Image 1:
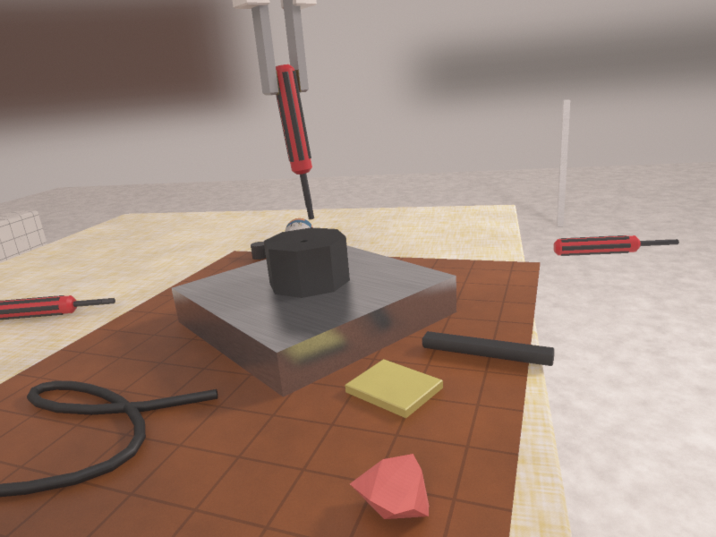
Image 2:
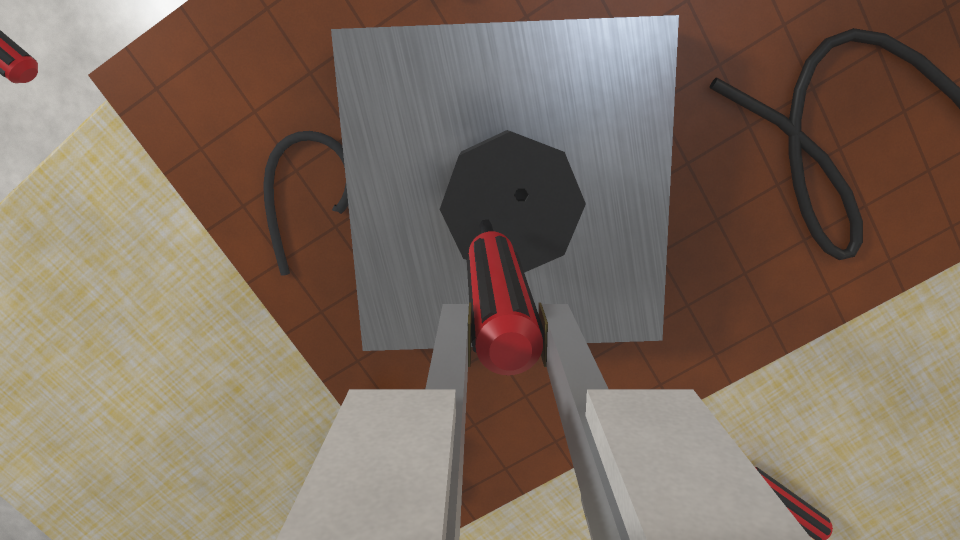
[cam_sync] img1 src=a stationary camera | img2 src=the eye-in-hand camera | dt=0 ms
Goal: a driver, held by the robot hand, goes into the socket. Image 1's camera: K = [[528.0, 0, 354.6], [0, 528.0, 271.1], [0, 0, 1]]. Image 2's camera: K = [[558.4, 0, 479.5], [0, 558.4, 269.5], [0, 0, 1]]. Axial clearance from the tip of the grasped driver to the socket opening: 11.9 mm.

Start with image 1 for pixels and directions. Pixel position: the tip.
(311, 219)
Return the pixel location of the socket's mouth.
(303, 240)
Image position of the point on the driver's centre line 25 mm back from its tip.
(305, 187)
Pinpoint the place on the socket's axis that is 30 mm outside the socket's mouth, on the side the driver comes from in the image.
(299, 201)
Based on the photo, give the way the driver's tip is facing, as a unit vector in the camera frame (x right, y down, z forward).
[0.16, 0.94, 0.30]
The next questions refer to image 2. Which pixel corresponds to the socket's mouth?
(521, 195)
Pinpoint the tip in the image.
(485, 224)
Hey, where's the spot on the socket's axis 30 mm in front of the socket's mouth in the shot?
(526, 205)
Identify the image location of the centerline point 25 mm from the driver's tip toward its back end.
(488, 242)
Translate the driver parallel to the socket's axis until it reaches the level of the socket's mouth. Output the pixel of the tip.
(485, 220)
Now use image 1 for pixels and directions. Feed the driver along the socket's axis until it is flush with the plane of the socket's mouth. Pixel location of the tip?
(313, 233)
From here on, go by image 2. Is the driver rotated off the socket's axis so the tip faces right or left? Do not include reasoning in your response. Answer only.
left
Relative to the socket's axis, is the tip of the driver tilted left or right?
left
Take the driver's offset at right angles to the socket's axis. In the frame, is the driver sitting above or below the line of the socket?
Below
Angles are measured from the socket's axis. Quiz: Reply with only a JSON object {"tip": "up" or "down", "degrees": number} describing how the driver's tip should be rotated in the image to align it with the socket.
{"tip": "down", "degrees": 5}
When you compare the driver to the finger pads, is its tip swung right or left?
left
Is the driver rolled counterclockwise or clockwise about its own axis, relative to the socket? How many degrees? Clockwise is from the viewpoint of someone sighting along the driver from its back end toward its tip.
2 deg clockwise
